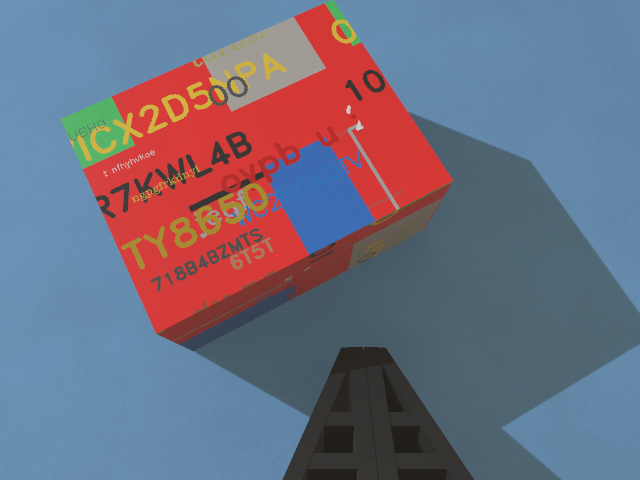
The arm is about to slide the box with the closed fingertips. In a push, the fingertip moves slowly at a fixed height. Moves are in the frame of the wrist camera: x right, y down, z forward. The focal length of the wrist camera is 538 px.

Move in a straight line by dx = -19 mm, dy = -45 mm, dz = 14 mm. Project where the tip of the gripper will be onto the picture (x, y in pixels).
(280, 173)

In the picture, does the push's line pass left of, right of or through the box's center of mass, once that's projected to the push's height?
Right of it

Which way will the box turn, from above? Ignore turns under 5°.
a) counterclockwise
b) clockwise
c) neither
a
